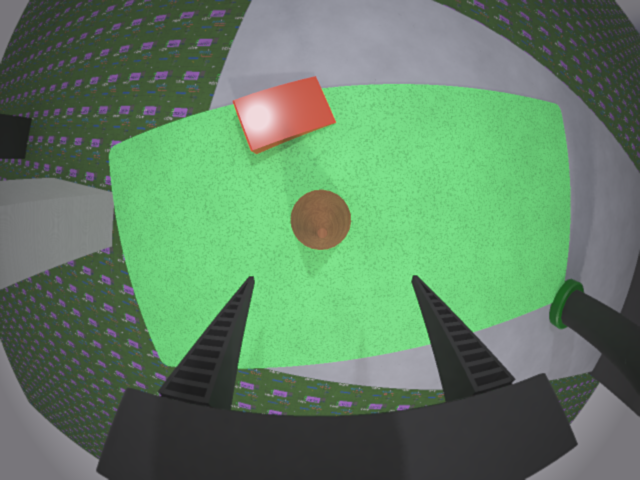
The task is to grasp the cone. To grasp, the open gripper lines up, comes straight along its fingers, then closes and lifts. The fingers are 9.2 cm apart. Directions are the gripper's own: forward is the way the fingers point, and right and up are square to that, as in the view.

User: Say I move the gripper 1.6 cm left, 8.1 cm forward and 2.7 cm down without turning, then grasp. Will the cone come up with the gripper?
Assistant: No

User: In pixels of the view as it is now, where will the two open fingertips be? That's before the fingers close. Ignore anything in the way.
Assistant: (259, 244) and (362, 244)

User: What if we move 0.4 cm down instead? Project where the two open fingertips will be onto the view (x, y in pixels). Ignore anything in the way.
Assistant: (255, 284) and (410, 283)

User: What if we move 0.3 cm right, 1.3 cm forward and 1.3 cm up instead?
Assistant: (260, 248) and (414, 248)

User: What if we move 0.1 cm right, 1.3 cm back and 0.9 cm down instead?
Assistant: (254, 306) and (415, 304)

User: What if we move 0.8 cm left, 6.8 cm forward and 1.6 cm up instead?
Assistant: (260, 206) and (379, 206)
